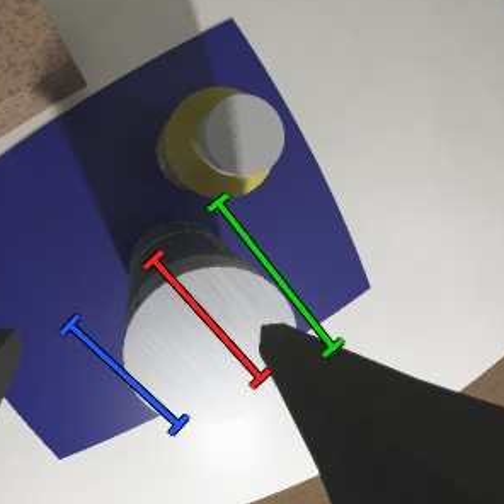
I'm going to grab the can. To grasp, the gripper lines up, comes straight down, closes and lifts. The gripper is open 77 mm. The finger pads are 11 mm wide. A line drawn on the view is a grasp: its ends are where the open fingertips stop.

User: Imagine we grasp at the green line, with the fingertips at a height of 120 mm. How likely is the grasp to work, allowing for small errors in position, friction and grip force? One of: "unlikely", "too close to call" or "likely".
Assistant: unlikely
